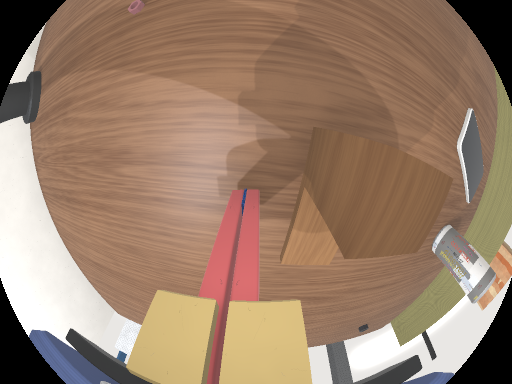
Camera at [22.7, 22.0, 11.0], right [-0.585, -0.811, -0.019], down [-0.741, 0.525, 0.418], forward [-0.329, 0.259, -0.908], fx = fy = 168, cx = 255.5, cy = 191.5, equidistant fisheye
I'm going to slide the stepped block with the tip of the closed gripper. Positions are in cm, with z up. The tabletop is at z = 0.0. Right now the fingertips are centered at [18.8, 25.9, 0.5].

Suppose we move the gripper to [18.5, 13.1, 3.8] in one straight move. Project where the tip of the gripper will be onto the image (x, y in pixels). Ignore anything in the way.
[422, 115]

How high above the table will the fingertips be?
3.8 cm

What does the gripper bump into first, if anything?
The stepped block
